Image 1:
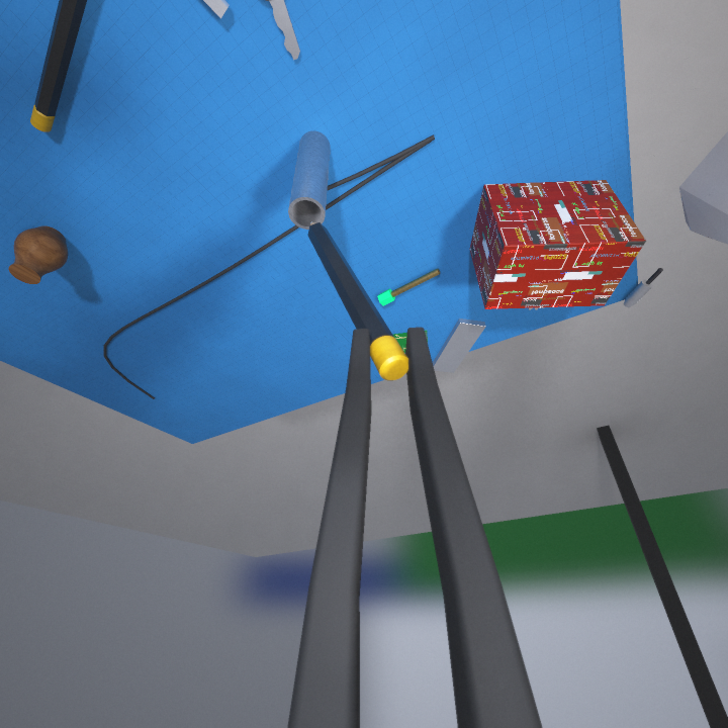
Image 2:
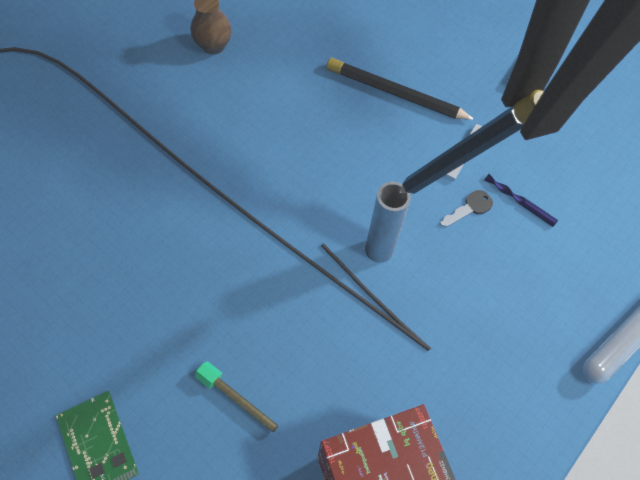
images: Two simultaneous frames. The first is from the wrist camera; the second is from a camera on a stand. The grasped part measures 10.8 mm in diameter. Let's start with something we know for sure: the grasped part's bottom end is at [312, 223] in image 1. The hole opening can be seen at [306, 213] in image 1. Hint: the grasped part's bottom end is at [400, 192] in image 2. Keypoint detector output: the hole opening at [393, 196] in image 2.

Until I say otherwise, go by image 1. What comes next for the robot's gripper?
Tilt the grasped part's back end 14° to the left and 17° further from the camera, pivoting on its leading end. Shift the grasped part 4 mm to the left. Then slide it straight in.
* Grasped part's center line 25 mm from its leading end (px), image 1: [322, 240]
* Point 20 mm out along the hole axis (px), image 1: [304, 235]
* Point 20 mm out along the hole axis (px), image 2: [398, 179]
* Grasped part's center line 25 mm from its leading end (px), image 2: [420, 179]
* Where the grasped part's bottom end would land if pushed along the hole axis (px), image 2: [397, 200]
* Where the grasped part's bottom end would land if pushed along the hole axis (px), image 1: [313, 211]

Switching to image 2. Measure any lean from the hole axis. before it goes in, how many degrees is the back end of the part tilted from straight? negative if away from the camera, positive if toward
+7°

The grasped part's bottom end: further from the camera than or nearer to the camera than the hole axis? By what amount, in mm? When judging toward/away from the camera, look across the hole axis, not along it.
Nearer, 3 mm

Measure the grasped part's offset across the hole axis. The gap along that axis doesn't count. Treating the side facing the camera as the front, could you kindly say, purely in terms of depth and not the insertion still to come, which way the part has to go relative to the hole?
Toward the back

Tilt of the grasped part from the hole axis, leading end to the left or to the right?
Left

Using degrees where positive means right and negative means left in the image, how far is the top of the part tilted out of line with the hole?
20°
